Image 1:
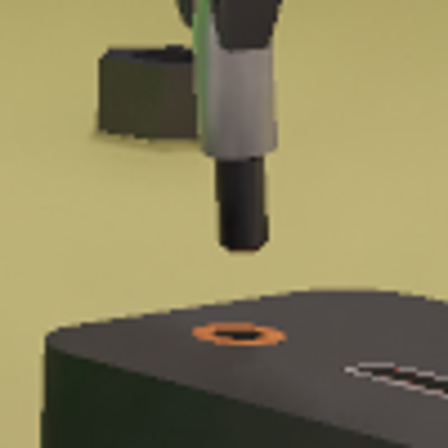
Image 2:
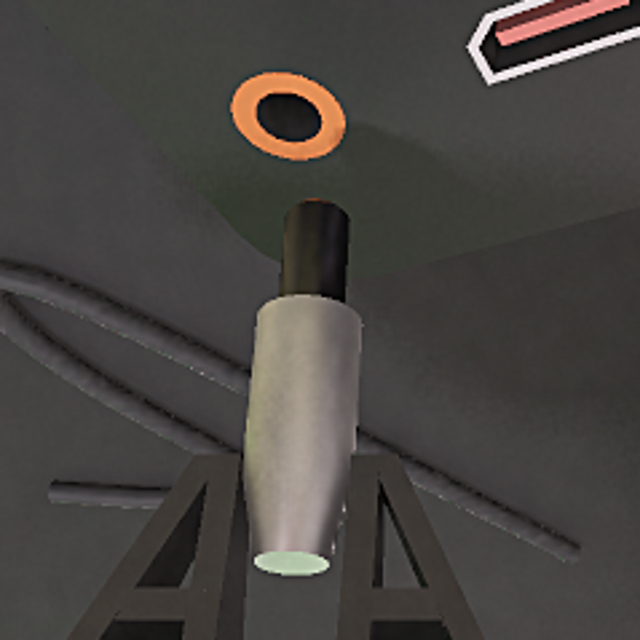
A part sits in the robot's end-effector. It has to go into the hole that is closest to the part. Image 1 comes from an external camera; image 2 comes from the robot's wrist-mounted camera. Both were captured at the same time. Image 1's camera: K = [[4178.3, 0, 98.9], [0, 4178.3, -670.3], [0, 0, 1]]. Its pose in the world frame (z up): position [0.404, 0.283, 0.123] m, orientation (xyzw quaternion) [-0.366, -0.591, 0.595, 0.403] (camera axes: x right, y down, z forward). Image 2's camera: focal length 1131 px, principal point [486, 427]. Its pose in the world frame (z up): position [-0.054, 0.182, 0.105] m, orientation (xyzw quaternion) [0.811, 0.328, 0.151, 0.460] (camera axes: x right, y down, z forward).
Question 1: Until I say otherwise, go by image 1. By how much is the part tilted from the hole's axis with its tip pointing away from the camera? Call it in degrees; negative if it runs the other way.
5
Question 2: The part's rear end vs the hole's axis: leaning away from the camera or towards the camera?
Towards
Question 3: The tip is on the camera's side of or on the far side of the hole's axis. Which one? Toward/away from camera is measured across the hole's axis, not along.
Camera's side
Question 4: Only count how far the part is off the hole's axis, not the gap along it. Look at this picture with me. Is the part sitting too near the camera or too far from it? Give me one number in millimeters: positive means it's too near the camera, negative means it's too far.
+4.1 mm
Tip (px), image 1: [244, 248]
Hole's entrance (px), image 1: [238, 334]
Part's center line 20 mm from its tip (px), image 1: [234, 66]
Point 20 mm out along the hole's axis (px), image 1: [246, 150]
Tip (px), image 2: [318, 212]
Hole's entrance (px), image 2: [288, 117]
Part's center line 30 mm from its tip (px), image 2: [293, 541]
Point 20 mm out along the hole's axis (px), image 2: [251, 290]
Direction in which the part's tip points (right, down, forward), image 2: [0.00, -0.90, 0.43]
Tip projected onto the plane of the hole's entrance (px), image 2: [333, 129]
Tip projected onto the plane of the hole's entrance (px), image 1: [240, 342]
